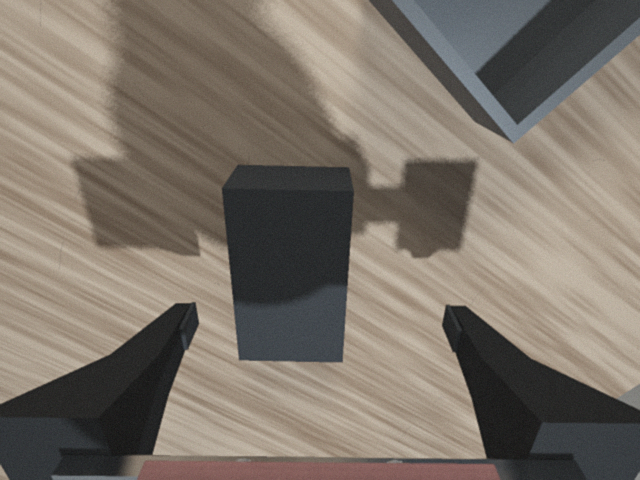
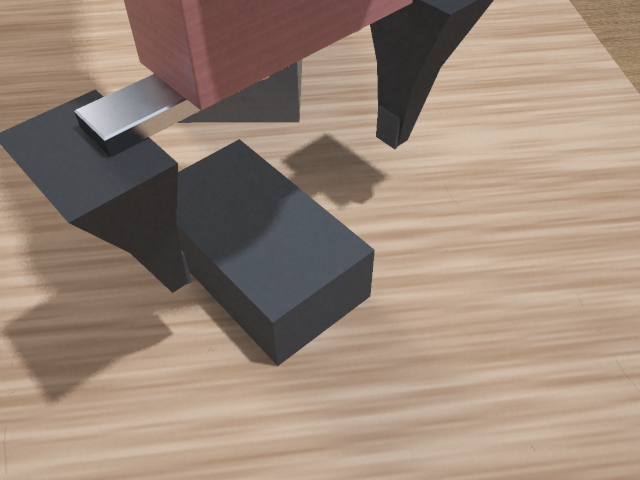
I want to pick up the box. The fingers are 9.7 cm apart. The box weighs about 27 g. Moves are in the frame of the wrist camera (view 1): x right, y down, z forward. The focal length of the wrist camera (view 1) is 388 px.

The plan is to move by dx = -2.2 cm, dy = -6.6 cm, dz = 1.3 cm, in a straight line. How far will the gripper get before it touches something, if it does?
About 5.9 cm

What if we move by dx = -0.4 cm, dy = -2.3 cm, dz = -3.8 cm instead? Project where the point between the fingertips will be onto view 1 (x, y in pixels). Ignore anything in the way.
(307, 262)

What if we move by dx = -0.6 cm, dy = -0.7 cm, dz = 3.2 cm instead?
(308, 285)
